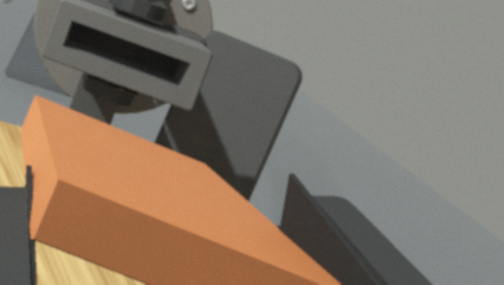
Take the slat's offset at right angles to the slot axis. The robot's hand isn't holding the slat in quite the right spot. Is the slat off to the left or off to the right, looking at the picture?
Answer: It's off to the left.
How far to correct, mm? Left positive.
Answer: -3.1 mm
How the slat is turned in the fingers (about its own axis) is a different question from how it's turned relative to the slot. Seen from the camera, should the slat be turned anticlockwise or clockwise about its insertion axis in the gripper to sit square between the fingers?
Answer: Anticlockwise
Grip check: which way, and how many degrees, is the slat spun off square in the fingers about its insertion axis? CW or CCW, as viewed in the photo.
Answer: CW 20°
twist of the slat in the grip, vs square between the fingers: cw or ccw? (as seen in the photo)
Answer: cw
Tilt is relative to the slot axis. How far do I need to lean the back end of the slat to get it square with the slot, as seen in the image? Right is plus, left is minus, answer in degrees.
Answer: -10°
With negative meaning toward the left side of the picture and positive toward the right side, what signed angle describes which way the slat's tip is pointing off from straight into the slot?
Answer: -10°
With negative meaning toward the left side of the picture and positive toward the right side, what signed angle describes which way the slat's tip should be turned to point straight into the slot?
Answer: +10°
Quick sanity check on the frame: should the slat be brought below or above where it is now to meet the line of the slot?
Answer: Above
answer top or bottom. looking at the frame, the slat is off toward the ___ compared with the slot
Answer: bottom
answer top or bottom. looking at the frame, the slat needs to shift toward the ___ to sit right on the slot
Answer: top
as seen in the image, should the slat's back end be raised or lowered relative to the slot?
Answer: it should be lowered.
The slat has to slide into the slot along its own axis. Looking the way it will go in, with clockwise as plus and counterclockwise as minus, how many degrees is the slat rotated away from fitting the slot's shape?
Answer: +3°
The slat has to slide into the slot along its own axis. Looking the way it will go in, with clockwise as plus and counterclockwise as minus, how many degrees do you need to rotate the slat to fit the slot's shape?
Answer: -3°
